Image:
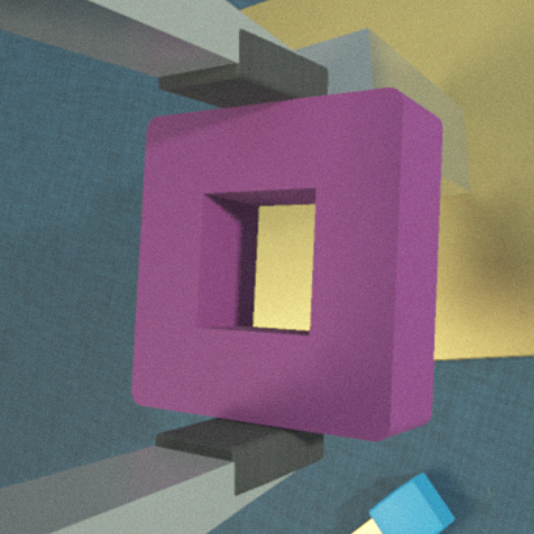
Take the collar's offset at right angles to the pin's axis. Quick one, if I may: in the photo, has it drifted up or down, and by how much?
Down, 34 mm
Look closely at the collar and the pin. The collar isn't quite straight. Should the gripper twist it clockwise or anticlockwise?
anticlockwise
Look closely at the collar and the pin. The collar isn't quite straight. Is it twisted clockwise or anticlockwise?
clockwise
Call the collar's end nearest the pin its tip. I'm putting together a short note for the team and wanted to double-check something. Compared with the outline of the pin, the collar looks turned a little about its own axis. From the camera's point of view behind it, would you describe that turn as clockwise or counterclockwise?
Clockwise
